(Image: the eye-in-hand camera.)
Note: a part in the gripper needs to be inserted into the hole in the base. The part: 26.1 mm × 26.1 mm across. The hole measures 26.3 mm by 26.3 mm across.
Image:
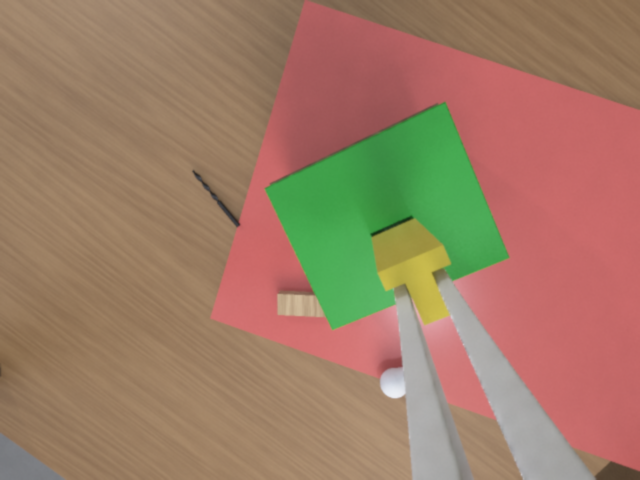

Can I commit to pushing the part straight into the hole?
Yes. It's lined up and straight, so push it straight in.

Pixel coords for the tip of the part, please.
(402, 248)

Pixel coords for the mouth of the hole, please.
(400, 244)

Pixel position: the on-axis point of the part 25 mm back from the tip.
(407, 258)

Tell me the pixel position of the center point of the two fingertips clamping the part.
(419, 280)

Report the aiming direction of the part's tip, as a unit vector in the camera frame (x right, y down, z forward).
[0.09, -0.17, 0.98]

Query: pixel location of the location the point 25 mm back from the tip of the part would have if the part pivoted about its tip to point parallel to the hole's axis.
(407, 258)

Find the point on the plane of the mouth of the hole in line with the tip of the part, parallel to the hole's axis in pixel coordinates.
(400, 244)
